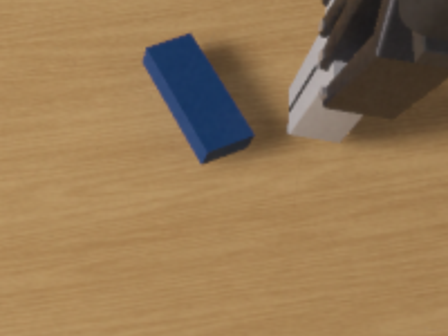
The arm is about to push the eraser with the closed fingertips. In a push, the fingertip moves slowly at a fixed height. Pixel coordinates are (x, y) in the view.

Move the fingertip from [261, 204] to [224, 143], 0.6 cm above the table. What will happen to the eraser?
It slides along with almost no turn.
